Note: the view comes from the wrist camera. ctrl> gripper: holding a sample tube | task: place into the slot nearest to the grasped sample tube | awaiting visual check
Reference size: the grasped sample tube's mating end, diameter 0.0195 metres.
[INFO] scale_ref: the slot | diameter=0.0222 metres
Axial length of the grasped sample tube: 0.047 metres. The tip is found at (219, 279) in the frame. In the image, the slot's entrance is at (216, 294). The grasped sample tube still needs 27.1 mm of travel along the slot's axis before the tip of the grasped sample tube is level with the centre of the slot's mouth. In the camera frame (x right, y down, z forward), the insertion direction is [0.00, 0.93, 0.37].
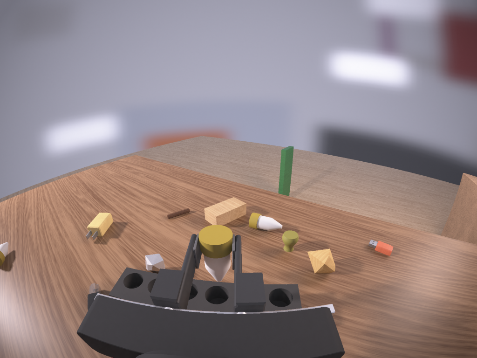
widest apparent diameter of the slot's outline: 24 px
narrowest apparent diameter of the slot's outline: 18 px
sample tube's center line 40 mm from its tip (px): (216, 242)
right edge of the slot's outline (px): (229, 293)
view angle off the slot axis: 37 deg
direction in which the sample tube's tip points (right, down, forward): [0.00, 0.93, 0.37]
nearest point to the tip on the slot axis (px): (214, 275)
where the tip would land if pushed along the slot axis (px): (220, 298)
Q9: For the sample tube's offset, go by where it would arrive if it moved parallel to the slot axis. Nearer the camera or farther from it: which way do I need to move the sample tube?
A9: Farther from it.
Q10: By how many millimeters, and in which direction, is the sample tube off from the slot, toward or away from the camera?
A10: 5 mm toward the camera
